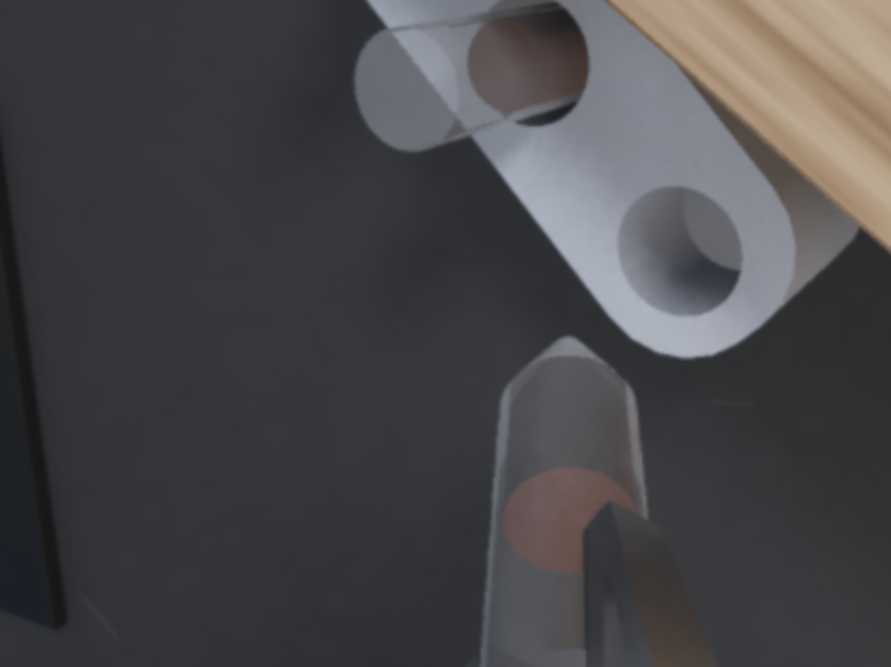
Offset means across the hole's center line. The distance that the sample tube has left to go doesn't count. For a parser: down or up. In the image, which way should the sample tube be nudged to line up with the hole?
up
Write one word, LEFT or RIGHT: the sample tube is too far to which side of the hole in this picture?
LEFT
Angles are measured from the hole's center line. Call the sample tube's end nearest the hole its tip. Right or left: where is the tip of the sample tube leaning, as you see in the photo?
left
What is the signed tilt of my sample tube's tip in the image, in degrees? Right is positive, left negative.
-27°
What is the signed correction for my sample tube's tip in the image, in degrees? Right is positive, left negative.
27°
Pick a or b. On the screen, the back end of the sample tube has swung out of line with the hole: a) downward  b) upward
a
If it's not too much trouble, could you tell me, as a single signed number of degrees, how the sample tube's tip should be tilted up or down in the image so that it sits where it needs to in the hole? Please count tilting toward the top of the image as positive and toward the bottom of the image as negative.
-10°
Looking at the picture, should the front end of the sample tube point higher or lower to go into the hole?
lower
